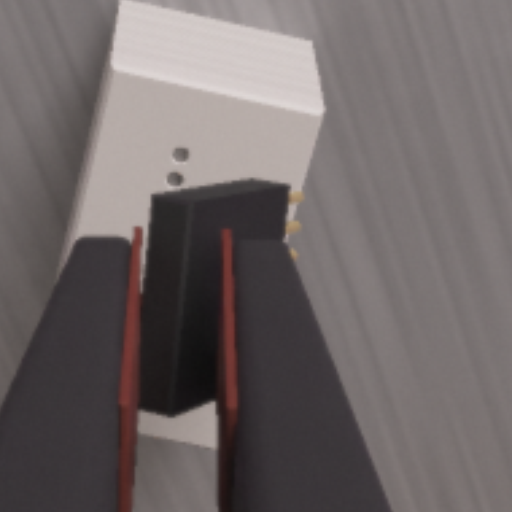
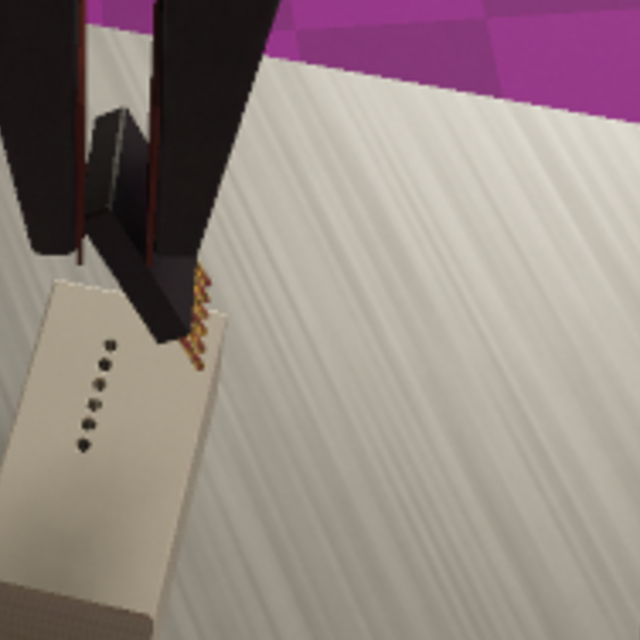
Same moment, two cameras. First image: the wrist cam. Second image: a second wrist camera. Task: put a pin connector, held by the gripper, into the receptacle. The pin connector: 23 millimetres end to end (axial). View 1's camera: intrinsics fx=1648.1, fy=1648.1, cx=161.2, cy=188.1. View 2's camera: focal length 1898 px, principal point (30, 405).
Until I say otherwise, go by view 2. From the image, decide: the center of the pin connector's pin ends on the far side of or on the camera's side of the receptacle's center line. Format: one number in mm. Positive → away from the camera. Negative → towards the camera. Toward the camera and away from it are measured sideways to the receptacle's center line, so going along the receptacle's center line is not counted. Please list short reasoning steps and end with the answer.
View 2: leading end at (204, 325), receptacle at (96, 394)
View 1: leading end at (290, 270), receptacle at (165, 216)
Let g be the gap along the axis, d the offset away from view 2's camera, and s the offset to the right in view 2
s ≈ 10.9 mm
In view 2 it looks 7.2 mm out along the axis: 0.48 g + 0.87 d - 0.05 s = 7.2
In view 1 it looks 4.0 mm out along the axis: 0.43 g - 0.9 d + 0.01 s = 4.0
Solving: g = 12.8 mm, d = 1.8 mm
=> 1.8
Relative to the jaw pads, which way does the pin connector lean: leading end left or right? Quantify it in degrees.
right, 28 degrees
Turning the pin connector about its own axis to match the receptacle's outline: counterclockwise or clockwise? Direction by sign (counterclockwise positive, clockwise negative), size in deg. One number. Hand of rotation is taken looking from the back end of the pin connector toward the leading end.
-12
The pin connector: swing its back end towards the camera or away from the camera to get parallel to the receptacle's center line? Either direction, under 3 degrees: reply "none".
towards
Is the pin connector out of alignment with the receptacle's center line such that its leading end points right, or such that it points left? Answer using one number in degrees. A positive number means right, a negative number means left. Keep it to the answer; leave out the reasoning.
29
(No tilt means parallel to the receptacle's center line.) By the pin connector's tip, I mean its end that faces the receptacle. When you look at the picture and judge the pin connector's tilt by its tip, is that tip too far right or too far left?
The tip is too far right.
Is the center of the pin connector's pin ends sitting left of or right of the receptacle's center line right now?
right
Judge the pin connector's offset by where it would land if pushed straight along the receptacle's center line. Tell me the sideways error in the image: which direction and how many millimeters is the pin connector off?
Right, 10.9 mm
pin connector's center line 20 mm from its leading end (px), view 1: (179, 301)
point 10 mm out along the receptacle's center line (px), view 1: (162, 265)
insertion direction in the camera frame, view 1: [0.02, -0.41, 0.91]
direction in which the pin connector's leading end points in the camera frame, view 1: [0.49, -0.07, 0.87]
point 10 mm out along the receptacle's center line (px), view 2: (97, 347)
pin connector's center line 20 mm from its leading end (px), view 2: (115, 183)
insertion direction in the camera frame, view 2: [0.03, 0.48, 0.88]
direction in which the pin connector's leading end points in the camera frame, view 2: [0.48, 0.66, 0.58]
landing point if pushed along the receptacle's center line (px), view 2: (198, 386)
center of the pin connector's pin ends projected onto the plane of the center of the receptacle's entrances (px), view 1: (283, 206)
